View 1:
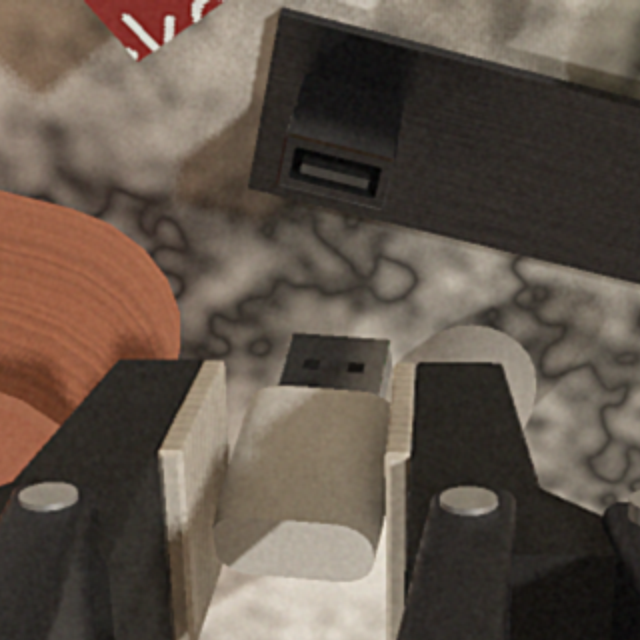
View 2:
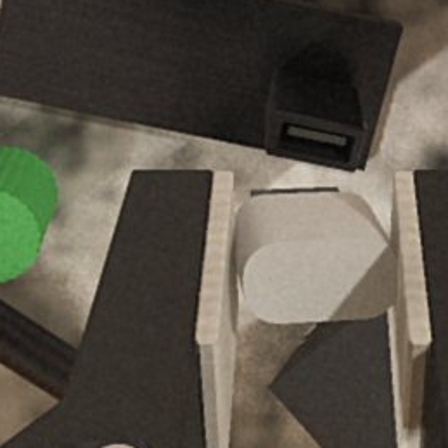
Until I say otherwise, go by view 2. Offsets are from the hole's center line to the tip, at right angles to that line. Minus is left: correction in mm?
4.0 mm

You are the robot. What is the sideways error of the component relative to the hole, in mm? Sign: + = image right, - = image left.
-4.0 mm

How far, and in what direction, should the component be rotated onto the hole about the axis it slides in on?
14 degrees clockwise

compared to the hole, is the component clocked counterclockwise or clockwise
counterclockwise

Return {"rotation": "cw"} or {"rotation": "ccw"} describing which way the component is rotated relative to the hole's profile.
{"rotation": "ccw"}

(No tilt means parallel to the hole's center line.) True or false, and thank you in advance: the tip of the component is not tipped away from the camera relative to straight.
False

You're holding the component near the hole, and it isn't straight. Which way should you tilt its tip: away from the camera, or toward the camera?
toward

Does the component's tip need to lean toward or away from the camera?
It needs to lean toward the camera.

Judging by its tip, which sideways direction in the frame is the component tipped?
Left

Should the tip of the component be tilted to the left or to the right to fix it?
The tip should be tilted to the right.

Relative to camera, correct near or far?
Far

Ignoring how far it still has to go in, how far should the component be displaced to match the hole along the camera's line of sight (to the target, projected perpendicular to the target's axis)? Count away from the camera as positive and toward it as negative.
+6.0 mm
